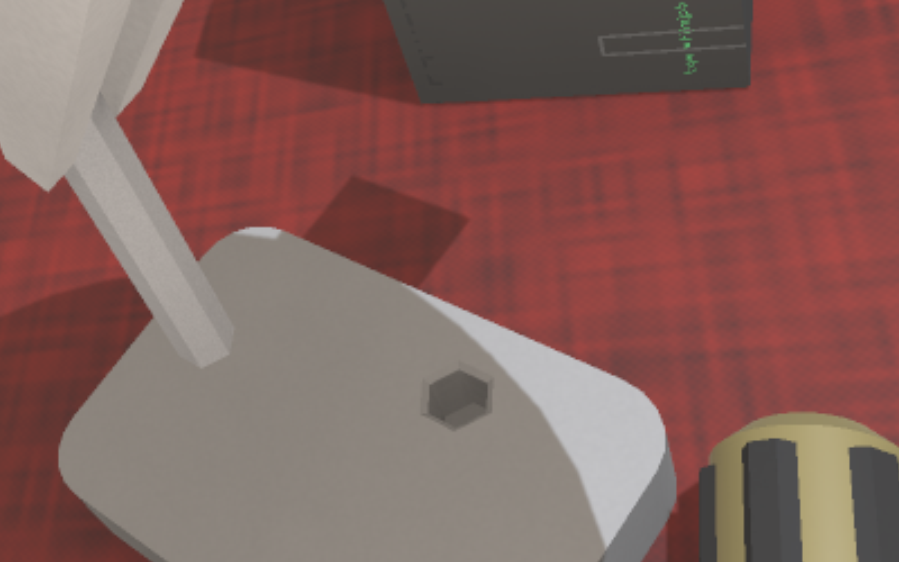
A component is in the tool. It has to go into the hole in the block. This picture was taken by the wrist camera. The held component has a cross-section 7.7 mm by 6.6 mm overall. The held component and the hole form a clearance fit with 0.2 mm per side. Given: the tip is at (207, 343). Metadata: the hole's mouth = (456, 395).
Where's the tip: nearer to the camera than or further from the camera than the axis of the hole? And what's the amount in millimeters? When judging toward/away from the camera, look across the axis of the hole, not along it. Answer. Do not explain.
13.4 mm further
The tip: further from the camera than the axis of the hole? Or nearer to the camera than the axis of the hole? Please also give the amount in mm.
13.4 mm further
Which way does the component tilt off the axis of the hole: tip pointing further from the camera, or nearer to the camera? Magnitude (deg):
0.6° nearer
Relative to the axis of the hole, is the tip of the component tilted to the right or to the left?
left
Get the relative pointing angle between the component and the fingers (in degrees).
31.9
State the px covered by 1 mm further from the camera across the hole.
7.3
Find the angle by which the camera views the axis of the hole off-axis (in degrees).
31.5
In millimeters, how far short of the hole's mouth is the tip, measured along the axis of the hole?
14.9 mm
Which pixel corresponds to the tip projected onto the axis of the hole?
(427, 330)
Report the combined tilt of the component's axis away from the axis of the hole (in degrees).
1.9
